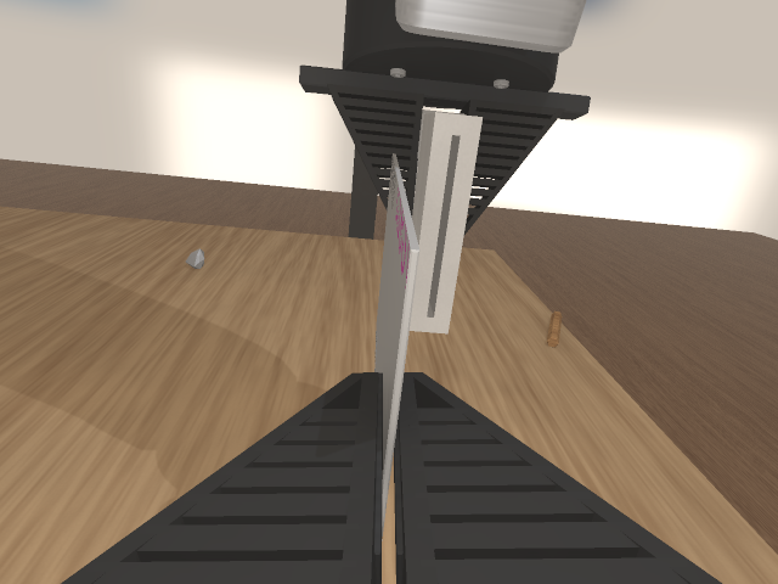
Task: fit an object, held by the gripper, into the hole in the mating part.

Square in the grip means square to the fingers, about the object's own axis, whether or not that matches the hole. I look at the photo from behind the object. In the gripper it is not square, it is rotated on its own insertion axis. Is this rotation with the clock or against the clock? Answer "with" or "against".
with
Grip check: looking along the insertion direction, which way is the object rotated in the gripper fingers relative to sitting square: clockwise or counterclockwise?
Clockwise
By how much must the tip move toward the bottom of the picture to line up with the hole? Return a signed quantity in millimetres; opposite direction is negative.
-3.9
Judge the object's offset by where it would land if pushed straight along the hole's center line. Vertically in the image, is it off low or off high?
Low
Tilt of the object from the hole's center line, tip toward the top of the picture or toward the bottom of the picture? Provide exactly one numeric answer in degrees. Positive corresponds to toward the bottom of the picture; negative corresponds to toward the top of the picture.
-2
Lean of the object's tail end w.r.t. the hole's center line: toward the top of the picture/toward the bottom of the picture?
down
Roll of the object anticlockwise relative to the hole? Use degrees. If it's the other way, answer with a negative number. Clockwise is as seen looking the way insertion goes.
0
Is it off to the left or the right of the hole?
left
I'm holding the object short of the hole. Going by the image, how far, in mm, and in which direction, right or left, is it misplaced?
17.2 mm, left
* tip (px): (385, 247)
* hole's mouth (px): (442, 233)
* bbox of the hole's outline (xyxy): [426, 135, 460, 317]
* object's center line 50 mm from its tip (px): (386, 325)
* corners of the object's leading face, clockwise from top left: (392, 158), (395, 158), (379, 323), (376, 322)
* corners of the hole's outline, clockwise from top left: (452, 135), (460, 136), (433, 317), (426, 316)
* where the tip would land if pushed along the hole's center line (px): (385, 246)
